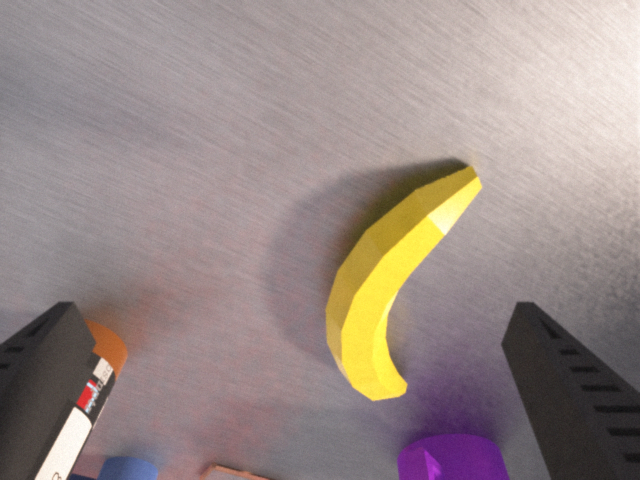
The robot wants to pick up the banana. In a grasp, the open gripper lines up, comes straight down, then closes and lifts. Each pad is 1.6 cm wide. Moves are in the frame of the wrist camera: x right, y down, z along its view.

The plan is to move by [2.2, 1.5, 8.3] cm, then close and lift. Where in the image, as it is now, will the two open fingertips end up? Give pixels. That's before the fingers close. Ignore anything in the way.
[238, 317] and [472, 318]

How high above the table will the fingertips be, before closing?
0.8 cm

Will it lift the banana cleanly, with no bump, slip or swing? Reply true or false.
true
